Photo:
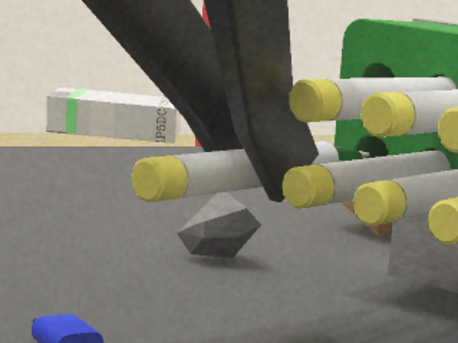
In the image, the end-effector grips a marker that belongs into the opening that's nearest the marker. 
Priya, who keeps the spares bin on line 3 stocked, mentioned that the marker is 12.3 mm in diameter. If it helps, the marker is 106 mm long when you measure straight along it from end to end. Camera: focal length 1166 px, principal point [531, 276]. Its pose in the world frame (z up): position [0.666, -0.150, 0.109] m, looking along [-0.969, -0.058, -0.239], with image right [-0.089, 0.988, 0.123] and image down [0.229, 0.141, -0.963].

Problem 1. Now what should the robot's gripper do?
It's lined up and straight, so push it straight in.
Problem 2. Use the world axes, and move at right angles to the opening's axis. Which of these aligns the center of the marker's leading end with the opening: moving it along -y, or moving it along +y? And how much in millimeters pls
-y, 0.4 mm
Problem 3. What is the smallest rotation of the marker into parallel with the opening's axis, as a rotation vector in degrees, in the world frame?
[0, 0, 0]
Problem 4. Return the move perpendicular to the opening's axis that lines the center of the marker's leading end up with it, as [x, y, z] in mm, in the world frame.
[-0.2, -0.4, -0.7]
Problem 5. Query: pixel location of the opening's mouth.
[371, 155]
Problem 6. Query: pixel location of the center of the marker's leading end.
[368, 154]
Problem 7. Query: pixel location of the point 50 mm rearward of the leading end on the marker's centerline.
[277, 165]
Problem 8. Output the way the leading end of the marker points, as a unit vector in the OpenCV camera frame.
[0.46, -0.16, 0.88]
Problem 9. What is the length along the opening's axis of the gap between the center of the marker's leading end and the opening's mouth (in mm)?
2.8 mm
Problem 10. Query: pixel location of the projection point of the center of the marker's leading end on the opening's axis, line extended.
[366, 156]
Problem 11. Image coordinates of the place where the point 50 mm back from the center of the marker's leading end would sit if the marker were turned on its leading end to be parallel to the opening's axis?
[277, 165]
